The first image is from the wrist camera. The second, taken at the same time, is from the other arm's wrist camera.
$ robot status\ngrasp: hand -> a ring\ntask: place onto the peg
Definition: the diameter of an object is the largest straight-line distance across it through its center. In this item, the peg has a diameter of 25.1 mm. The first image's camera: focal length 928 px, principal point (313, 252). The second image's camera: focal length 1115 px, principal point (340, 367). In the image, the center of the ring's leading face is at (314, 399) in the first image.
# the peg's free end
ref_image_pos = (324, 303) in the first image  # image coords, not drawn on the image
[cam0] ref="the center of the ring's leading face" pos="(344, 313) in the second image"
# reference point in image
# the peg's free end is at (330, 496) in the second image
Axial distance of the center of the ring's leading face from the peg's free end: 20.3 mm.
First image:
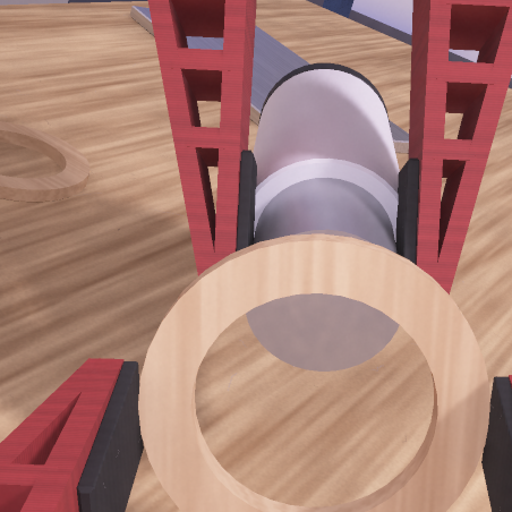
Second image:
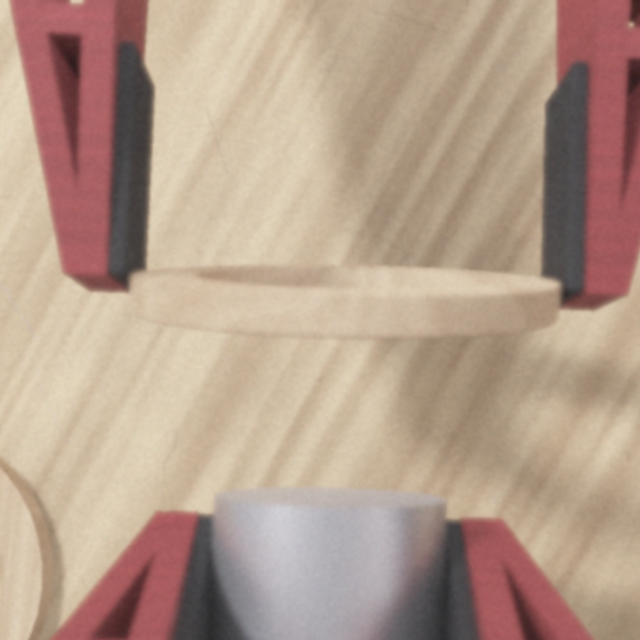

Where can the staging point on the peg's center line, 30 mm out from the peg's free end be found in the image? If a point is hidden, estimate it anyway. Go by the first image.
(324, 413)
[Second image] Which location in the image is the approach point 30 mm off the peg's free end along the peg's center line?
(336, 220)
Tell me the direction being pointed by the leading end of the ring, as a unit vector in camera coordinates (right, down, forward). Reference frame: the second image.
[-0.02, 0.99, 0.15]
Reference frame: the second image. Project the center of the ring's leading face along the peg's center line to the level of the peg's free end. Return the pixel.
(340, 493)
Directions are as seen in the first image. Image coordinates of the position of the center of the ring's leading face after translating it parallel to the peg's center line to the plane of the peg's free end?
(315, 327)
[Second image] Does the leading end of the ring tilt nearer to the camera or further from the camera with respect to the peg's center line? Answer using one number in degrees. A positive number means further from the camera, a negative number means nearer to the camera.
10
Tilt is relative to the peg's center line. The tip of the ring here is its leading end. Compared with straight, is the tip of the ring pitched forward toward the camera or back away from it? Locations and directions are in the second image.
The tip is pitched back away from the camera.
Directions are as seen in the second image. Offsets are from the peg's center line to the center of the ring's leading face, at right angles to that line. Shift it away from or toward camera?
Toward
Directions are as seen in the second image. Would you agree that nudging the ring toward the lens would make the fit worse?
No
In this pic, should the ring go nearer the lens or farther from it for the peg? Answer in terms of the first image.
Nearer
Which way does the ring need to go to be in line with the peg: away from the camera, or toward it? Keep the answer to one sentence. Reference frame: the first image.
It needs to go toward the camera.
